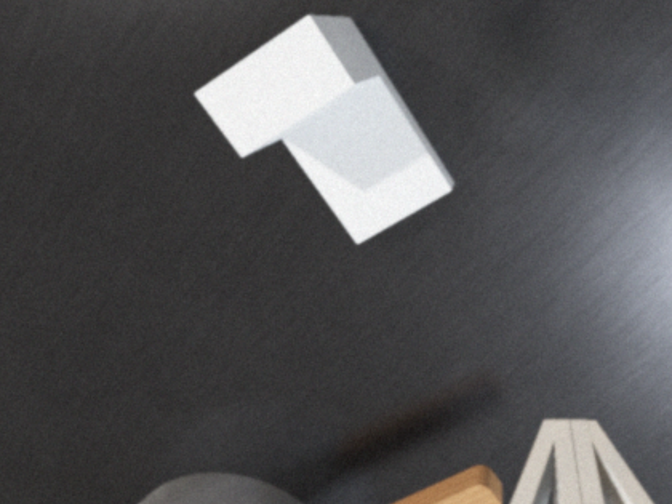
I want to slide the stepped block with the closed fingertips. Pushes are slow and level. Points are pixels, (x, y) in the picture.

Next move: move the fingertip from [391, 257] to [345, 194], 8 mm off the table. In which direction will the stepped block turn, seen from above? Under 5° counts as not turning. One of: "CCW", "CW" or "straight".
CW
